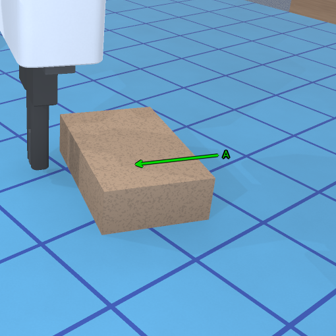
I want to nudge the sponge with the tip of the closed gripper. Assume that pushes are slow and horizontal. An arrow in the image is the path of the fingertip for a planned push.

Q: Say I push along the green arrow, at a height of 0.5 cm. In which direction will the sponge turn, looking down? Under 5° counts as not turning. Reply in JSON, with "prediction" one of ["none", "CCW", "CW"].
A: {"prediction": "CCW"}
